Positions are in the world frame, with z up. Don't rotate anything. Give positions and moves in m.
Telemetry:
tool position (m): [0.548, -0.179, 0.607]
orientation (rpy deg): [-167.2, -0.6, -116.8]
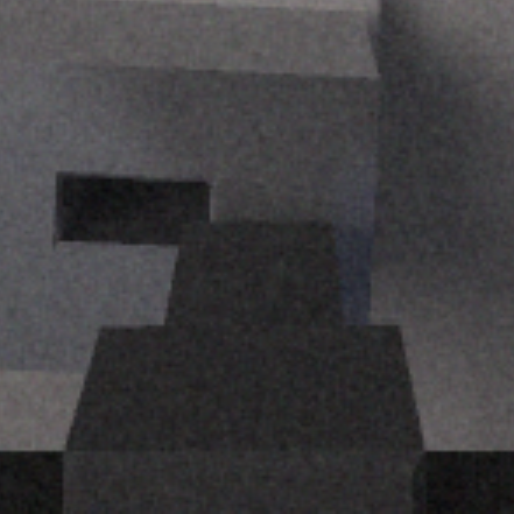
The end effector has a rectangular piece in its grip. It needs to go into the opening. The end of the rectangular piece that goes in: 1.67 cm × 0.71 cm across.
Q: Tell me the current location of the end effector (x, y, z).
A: [0.548, -0.179, 0.607]

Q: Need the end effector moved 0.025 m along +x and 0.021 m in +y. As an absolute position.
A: [0.573, -0.158, 0.607]
